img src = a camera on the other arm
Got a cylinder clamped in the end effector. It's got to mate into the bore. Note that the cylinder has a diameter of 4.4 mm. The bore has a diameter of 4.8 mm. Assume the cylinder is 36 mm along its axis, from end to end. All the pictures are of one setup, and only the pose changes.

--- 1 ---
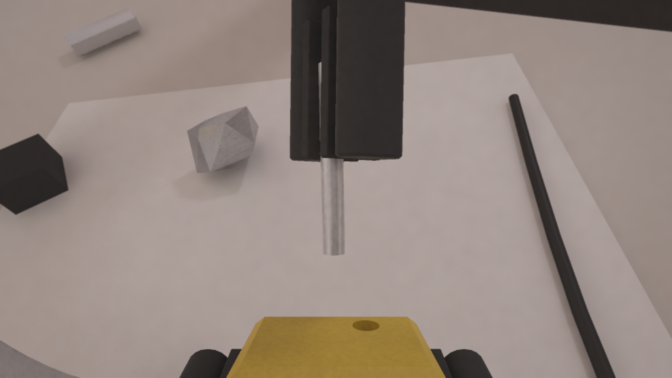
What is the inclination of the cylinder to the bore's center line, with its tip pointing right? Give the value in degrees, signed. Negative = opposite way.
1
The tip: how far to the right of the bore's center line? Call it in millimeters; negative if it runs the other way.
-5.9

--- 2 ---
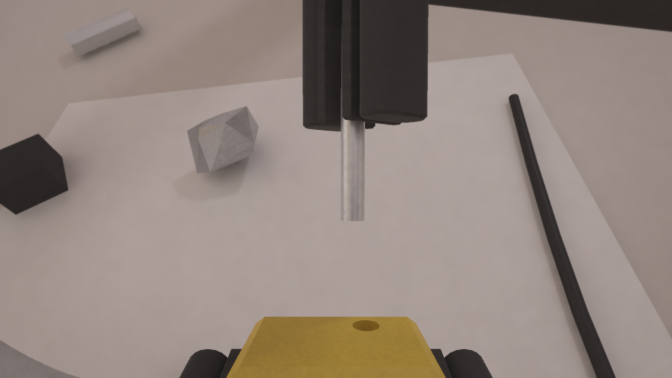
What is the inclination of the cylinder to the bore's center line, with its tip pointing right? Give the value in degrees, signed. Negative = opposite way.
0
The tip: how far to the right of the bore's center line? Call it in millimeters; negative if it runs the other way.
-2.4

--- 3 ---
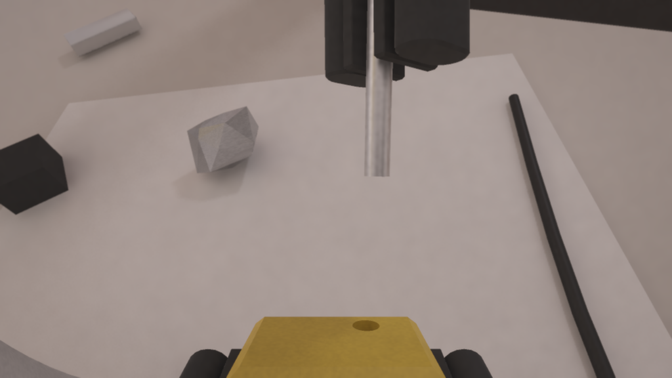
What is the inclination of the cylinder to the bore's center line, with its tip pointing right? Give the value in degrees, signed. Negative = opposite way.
-1
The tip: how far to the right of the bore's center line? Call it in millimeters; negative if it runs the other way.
1.8
